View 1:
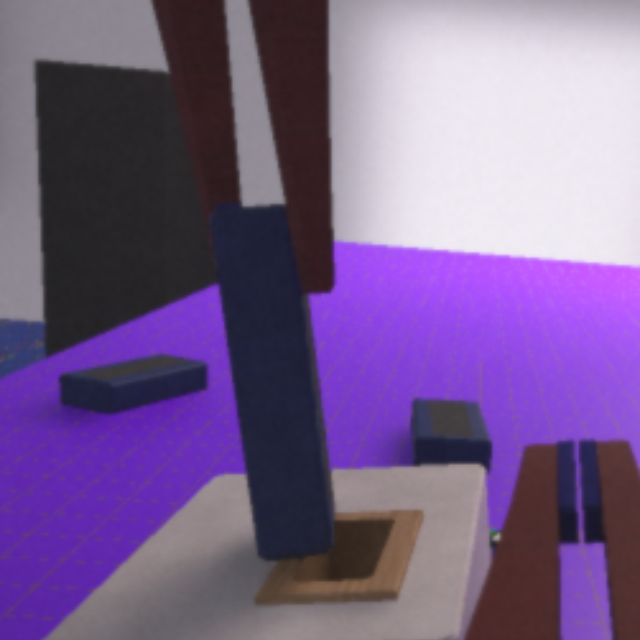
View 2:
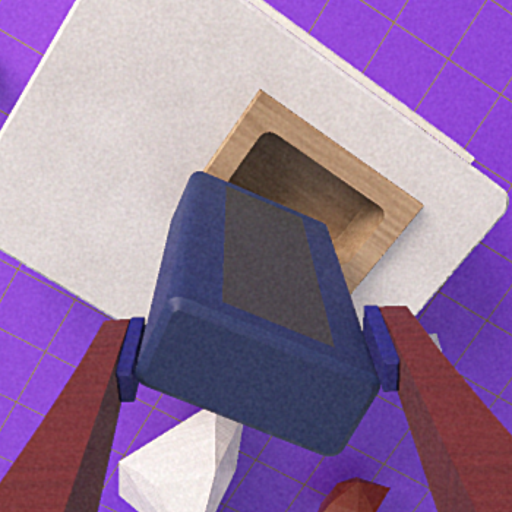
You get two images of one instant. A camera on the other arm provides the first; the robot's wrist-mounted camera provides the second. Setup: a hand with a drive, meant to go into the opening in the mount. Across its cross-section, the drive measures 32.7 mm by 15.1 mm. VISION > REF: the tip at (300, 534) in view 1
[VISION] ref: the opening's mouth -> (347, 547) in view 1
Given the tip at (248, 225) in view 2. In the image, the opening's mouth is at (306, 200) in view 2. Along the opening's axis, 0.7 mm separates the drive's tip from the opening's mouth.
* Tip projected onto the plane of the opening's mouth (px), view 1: (300, 537)
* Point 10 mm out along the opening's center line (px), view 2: (312, 214)
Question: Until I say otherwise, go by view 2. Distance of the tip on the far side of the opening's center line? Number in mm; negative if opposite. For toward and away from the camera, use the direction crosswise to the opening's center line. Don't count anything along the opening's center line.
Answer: 1.4
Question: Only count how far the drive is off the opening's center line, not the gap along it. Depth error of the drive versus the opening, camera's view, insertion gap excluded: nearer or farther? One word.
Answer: farther
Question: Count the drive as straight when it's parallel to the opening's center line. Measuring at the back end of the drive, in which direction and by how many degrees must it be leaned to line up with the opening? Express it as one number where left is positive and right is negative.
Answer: -2°
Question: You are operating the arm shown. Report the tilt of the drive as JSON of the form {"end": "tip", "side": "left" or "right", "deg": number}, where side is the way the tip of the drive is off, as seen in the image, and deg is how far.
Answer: {"end": "tip", "side": "right", "deg": 2}
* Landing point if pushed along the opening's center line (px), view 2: (248, 224)
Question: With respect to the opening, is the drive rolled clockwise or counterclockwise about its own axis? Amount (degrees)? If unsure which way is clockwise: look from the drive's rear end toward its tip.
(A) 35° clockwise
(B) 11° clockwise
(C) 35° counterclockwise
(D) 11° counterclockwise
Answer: D
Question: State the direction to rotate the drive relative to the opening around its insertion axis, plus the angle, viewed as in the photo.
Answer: clockwise, 11°
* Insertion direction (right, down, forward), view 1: [0.06, 0.97, 0.25]
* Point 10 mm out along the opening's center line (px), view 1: (342, 502)
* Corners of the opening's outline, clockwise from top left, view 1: (326, 520), (396, 517), (372, 579), (289, 582)
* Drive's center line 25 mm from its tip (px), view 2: (251, 267)
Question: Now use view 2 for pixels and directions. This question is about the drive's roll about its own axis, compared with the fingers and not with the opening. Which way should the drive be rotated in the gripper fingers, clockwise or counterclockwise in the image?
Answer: Counterclockwise
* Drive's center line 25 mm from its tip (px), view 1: (284, 422)
